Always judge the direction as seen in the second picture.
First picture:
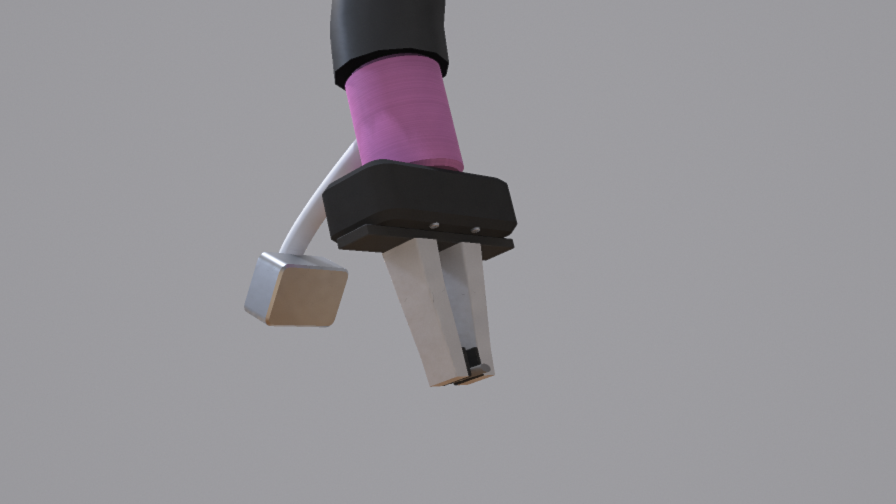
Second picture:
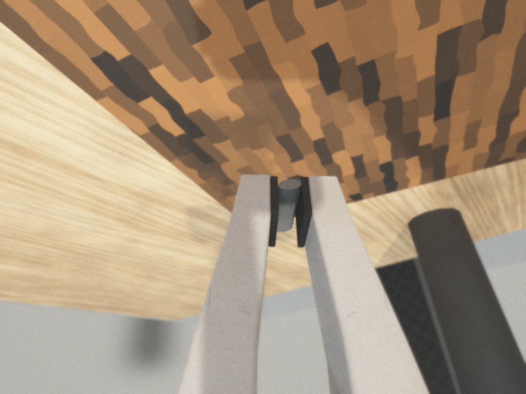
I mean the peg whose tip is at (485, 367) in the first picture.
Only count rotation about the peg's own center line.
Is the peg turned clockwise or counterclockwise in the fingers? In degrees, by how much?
counterclockwise, 12 degrees
